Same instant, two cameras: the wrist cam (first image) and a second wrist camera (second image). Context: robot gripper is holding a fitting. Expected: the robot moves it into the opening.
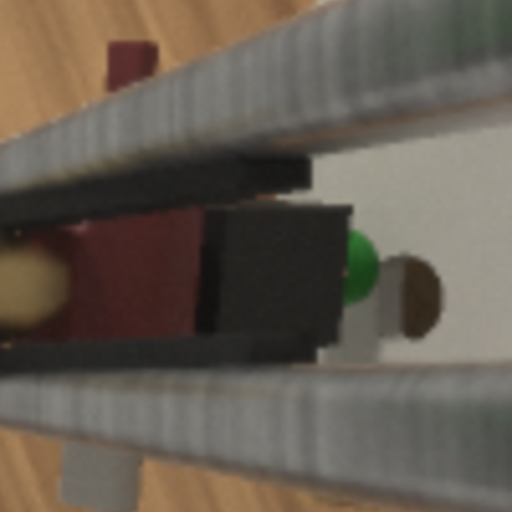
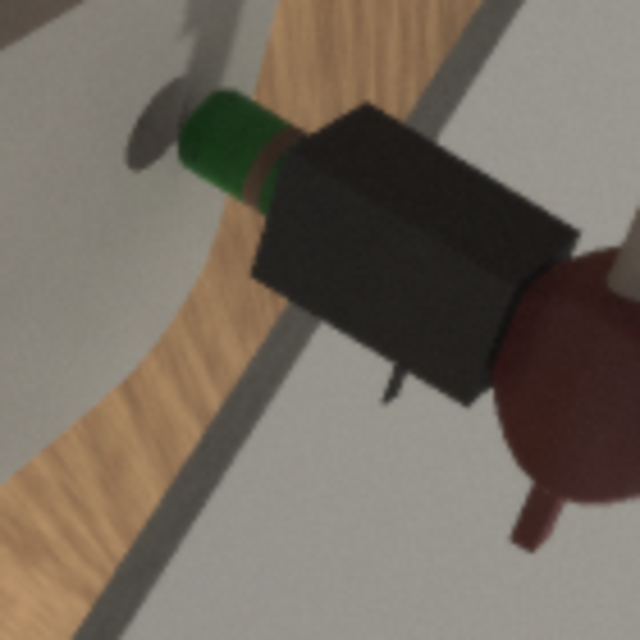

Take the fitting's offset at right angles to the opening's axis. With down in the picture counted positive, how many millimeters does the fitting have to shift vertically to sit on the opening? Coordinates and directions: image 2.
1 mm
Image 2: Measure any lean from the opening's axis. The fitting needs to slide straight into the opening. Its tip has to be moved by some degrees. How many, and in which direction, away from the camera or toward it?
3.8 degrees, toward the camera.
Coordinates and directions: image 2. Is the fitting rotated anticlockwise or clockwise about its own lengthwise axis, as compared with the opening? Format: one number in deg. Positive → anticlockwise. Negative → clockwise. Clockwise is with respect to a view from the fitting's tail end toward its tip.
-5.0
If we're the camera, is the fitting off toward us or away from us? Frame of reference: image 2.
away from us
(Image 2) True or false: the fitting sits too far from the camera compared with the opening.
True
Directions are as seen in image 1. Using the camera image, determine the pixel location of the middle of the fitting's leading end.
(344, 267)
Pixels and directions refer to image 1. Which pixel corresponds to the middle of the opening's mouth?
(401, 299)
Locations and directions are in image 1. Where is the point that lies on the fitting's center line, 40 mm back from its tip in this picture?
(41, 285)
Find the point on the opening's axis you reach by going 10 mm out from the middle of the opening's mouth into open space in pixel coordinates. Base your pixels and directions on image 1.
(329, 299)
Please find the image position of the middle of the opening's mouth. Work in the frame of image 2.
(161, 123)
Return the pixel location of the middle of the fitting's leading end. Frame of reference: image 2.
(207, 126)
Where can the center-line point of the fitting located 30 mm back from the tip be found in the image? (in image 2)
(586, 357)
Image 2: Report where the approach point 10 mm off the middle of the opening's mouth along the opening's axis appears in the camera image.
(297, 204)
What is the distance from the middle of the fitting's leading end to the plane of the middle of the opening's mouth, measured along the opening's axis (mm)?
1 mm
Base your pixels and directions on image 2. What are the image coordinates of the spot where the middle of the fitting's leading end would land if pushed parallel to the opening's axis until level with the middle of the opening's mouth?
(198, 121)
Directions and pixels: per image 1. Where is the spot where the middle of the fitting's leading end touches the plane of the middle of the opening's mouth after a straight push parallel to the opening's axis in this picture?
(349, 267)
